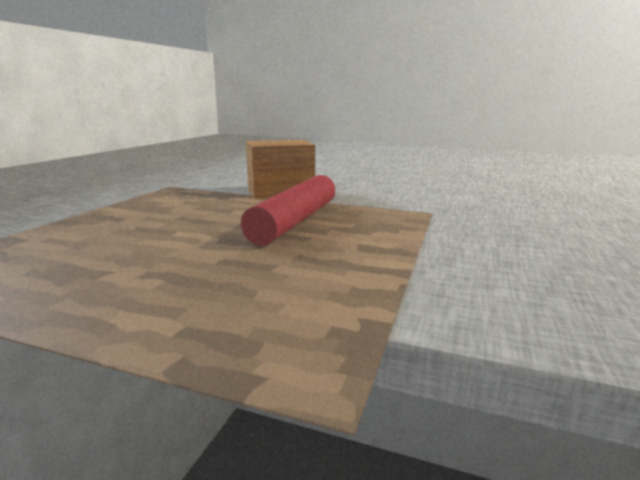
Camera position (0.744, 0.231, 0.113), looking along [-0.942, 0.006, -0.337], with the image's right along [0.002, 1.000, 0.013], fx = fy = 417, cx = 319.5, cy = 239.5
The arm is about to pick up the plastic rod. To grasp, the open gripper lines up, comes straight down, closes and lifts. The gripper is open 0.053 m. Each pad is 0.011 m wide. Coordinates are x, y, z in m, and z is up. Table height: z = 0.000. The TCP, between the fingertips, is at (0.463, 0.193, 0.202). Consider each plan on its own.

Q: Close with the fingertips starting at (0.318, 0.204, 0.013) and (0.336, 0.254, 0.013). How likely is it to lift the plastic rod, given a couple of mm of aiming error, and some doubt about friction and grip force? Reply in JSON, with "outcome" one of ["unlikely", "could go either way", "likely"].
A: {"outcome": "likely"}

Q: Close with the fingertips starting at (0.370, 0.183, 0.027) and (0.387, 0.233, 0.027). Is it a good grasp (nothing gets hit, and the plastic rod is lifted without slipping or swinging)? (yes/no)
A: no

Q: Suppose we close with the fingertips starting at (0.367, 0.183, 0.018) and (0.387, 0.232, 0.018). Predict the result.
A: It's held firmly, and lifts cleanly.

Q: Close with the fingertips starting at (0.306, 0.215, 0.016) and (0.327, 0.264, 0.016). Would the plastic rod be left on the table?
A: No.

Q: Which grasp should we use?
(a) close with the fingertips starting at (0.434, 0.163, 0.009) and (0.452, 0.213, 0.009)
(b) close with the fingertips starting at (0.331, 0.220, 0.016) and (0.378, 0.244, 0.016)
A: (a)

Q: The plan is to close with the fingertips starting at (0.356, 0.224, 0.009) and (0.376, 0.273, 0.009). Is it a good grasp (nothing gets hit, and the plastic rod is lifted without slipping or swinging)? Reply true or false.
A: false

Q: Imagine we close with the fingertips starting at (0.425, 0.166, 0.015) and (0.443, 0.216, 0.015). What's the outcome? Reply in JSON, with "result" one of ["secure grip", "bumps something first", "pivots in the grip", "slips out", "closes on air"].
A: {"result": "secure grip"}

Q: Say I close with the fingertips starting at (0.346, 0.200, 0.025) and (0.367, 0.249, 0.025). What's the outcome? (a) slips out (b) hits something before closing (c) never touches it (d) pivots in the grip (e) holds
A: a

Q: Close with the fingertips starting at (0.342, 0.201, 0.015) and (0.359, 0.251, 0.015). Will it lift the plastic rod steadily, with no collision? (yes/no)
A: yes
